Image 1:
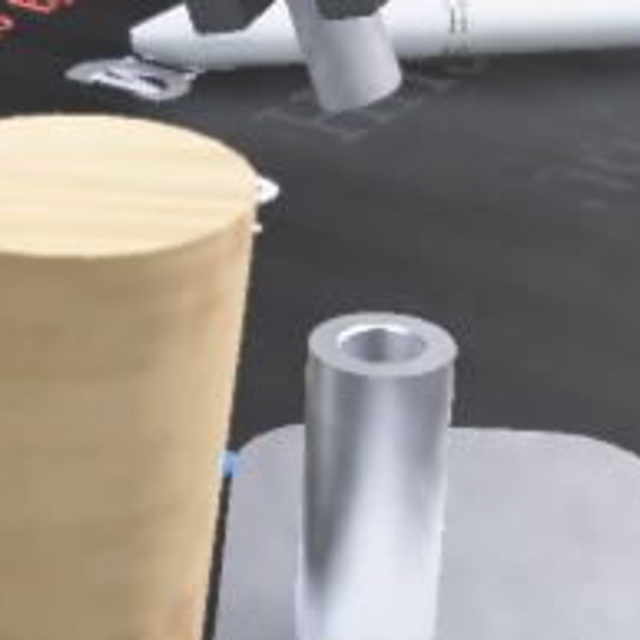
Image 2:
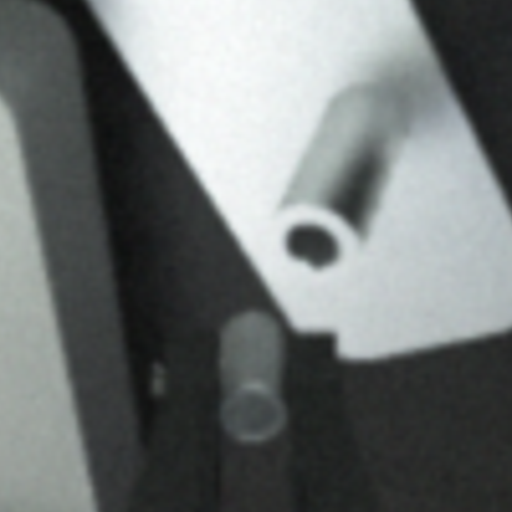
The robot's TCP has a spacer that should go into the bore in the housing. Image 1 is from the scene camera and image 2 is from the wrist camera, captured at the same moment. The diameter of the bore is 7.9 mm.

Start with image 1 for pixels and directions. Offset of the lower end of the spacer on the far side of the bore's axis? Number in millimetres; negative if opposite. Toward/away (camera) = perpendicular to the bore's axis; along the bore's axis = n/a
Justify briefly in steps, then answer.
Image 1: tip at (361, 90), bore at (382, 344)
Image 2: tip at (252, 339), bore at (312, 246)
Let g be the gap along the axis, d the offset away from image 1's camera, and s the offset to the right in image 1
s ≈ -3.2 mm
In image 1 it looks 22.1 mm out along the axis: 0.9 g + 0.43 d = 22.1
In image 2 it looks -2.0 mm across the axis (right is positive): 0.72 d - 0.69 s = -2.0
Solving: g = 27.3 mm, d = -5.8 mm
Answer: -5.8

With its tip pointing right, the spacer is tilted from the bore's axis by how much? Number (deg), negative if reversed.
21
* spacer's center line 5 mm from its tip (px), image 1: (343, 39)
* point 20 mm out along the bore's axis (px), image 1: (394, 146)
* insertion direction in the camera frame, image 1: [-0.02, 0.88, 0.48]
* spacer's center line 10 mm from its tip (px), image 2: (252, 384)
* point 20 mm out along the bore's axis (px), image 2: (270, 340)
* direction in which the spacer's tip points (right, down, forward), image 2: [0.00, -0.57, 0.82]
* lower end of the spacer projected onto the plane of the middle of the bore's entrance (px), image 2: (313, 207)
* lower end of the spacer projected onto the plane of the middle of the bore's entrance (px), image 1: (345, 369)
